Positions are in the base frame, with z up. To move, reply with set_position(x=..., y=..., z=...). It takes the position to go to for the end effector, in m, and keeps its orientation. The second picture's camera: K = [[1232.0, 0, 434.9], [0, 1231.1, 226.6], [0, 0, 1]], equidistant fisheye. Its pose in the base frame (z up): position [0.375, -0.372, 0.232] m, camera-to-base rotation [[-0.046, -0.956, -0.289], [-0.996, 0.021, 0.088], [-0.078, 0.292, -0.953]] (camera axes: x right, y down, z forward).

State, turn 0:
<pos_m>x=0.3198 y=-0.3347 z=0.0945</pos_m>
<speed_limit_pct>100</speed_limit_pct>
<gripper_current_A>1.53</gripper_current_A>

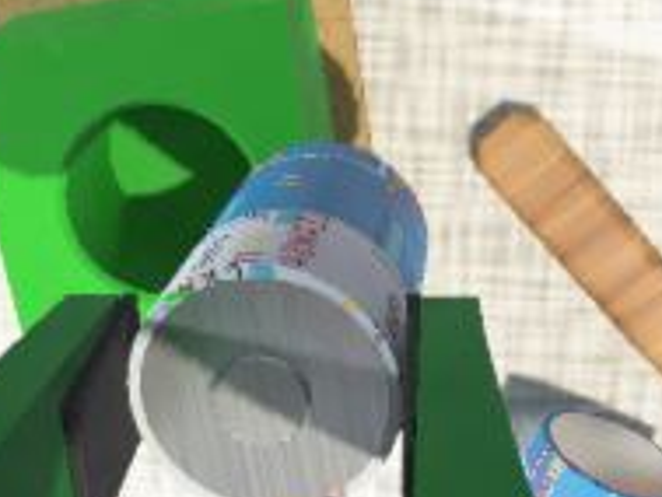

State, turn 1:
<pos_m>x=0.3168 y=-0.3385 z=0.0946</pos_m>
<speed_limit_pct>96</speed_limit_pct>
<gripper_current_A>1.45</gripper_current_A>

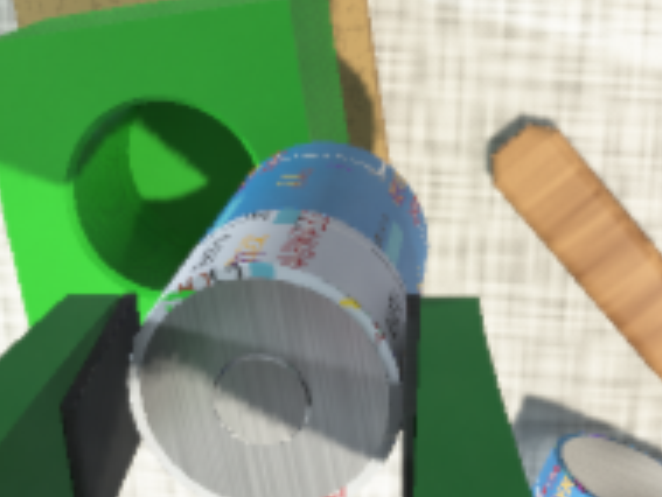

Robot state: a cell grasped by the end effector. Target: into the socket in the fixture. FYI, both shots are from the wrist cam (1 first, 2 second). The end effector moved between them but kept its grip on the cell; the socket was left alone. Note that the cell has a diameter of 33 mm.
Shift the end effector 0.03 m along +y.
set_position(x=0.3168, y=-0.3085, z=0.0946)
